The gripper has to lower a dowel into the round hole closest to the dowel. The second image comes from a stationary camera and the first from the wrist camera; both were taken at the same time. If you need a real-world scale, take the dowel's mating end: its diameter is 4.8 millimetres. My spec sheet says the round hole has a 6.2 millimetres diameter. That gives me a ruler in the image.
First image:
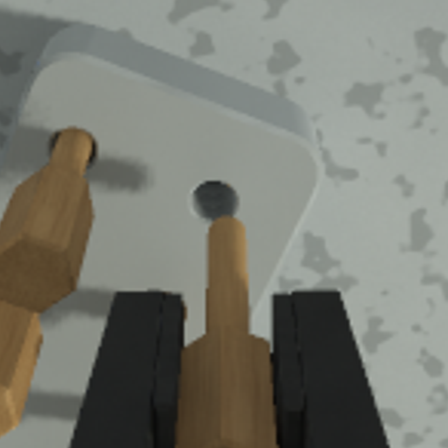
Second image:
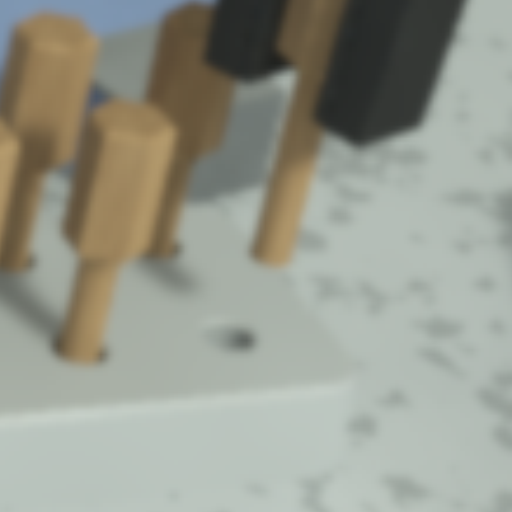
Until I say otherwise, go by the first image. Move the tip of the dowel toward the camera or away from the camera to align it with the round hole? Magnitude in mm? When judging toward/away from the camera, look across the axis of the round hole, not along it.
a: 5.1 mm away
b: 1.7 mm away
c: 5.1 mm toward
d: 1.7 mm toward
b
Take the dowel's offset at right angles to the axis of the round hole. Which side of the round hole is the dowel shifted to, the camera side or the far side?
The camera side, 1.7 mm.
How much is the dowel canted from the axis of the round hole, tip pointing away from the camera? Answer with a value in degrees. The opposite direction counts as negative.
1
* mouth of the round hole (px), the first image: [213, 202]
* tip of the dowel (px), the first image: [226, 233]
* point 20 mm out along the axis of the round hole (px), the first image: [212, 283]
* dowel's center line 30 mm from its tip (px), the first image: [228, 389]
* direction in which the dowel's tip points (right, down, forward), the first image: [0.03, -0.32, 0.95]
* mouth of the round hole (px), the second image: [228, 334]
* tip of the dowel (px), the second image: [270, 256]
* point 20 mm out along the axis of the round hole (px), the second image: [265, 188]
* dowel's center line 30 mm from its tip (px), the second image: [330, 28]
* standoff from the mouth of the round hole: 11.2 mm
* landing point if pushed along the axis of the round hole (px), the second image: [249, 337]
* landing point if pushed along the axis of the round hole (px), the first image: [226, 191]
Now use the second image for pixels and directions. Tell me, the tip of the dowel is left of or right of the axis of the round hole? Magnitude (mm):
right, 2.4 mm
